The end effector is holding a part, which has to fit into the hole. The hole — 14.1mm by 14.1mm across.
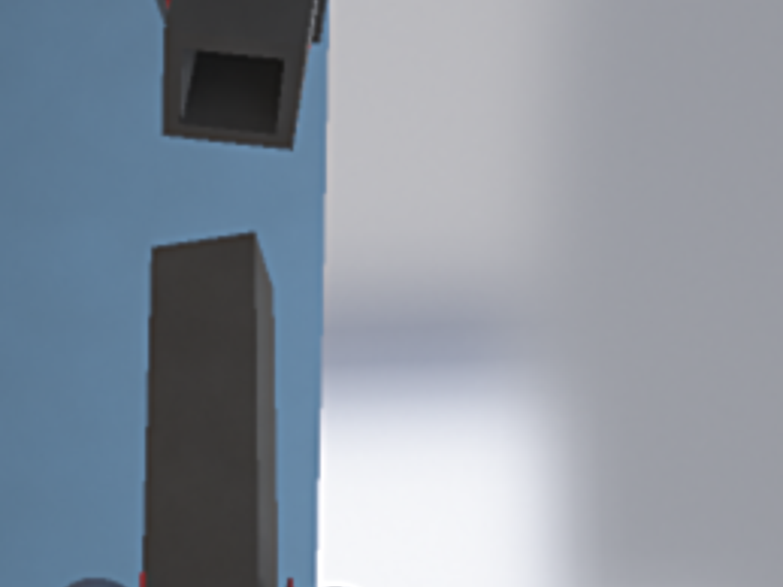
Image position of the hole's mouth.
(230, 92)

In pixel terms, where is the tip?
(213, 268)

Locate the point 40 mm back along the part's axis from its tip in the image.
(212, 544)

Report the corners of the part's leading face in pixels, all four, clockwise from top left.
(150, 246), (255, 231), (273, 290), (175, 303)

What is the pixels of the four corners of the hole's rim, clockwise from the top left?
(182, 48), (284, 58), (275, 134), (180, 124)

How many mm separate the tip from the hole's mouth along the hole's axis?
28.7 mm

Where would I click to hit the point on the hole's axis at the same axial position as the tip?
(199, 249)

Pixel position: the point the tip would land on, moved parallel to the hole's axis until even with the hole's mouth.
(243, 113)

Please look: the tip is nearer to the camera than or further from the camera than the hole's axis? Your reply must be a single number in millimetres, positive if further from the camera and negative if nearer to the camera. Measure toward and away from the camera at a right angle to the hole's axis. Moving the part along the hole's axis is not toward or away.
3.4

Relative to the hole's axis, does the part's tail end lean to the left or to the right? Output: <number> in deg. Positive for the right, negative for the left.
9

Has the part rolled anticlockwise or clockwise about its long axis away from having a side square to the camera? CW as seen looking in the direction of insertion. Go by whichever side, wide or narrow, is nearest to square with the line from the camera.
anticlockwise

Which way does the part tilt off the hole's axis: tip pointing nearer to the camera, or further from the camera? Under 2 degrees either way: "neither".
nearer

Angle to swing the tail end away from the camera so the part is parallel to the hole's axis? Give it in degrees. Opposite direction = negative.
-4

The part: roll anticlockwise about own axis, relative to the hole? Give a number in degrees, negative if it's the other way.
14

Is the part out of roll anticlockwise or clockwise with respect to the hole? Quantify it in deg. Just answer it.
anticlockwise, 14 degrees

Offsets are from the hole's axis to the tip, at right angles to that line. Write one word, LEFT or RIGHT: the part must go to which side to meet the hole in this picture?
LEFT

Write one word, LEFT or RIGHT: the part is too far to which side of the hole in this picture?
RIGHT

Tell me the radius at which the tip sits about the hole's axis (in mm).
4.2 mm

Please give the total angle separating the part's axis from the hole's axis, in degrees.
10 degrees
